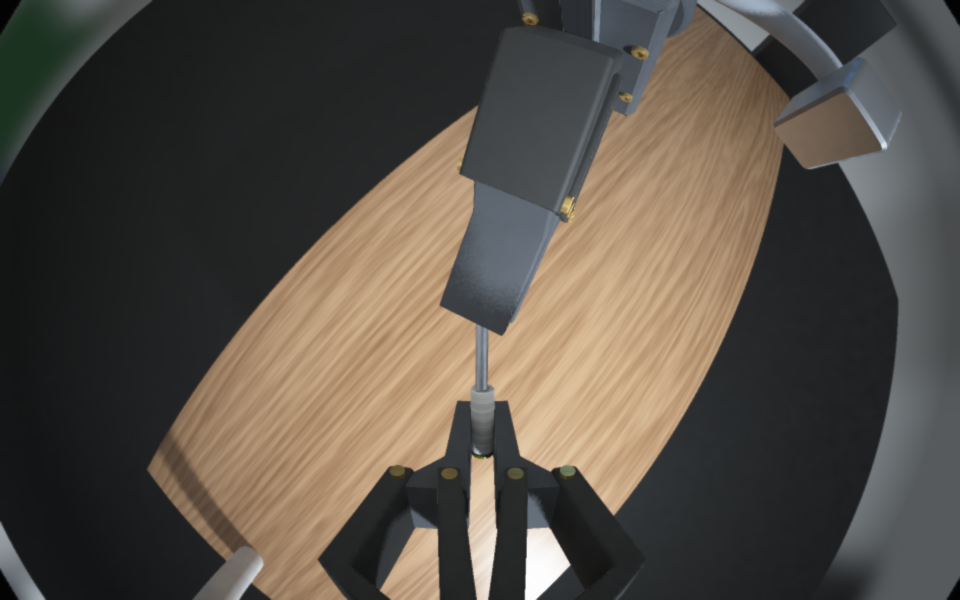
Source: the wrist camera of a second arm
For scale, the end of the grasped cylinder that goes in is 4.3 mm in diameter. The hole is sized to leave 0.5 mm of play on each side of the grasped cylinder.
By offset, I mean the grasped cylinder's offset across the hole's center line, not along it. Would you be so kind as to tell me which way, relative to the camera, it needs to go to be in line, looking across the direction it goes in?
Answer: Away from the camera
